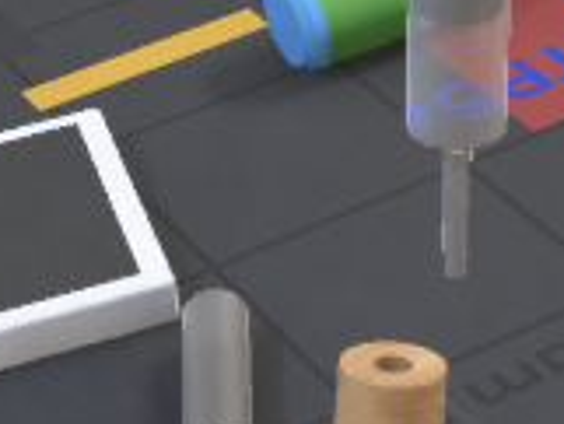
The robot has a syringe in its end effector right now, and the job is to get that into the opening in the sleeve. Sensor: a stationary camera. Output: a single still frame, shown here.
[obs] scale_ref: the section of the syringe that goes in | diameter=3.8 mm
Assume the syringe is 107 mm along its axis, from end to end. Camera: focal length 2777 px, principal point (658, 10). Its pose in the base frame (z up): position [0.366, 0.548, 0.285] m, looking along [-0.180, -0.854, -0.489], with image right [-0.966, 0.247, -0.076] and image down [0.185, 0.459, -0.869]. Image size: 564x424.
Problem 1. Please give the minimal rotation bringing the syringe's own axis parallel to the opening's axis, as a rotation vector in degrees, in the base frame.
[9, -6, 1]
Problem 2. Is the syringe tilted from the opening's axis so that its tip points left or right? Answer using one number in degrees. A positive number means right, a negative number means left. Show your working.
Tip at (455, 272)
30 mm back along its center line: (457, 79)
If it were straight, that would be at (474, 65)
The difference has a component of 15.5 px left
At about 7.51 px/mm, that's 15.5 / 7.51 = 2.1 mm
Its back end leans asin(2.1 / 30) = 4° that way, so its tip points right
Answer: 4
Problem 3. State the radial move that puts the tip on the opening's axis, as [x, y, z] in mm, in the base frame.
[7.5, 0.7, 1.9]
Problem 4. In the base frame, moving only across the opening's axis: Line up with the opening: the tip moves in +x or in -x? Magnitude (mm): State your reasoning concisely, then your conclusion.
Move right ≈ -7.3 mm, along [-0.96, 0.22, -0.19]
Move away from the camera ≈ -2.5 mm, along [-0.18, -0.96, -0.21]
x: -7.3 × -0.96 + -2.5 × -0.18 = 7.5 mm
Answer: +x, 7.5 mm
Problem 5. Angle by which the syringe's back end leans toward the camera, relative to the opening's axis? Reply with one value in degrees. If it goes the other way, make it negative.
10
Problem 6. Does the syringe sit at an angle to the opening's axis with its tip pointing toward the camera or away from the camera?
away
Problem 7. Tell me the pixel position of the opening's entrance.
(393, 364)
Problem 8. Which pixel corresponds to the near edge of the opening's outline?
(392, 372)
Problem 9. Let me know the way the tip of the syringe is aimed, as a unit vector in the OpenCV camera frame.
[-0.04, 0.89, 0.45]
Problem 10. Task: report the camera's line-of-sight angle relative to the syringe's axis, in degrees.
58°
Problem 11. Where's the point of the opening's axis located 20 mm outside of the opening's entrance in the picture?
(404, 229)
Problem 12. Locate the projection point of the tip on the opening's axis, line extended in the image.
(401, 274)
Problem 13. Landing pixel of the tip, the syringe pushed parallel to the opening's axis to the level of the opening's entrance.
(447, 361)
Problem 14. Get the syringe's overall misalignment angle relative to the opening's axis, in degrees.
10°
